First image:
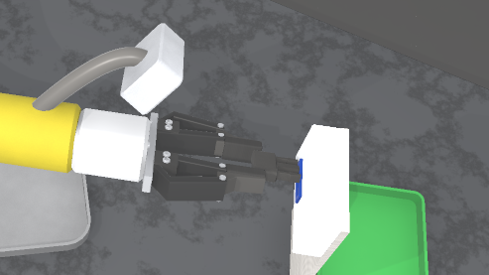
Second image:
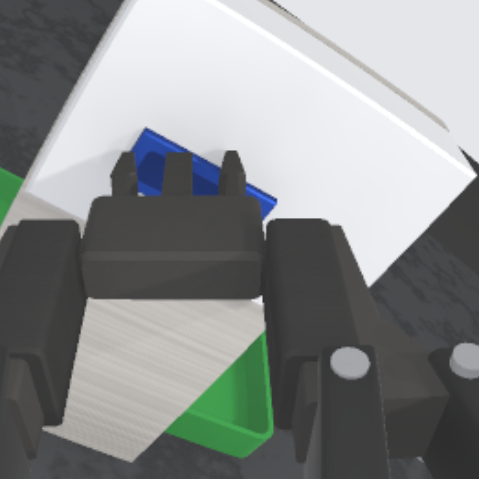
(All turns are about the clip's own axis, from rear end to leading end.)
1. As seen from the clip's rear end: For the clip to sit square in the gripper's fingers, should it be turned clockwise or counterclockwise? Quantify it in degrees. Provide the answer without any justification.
0°
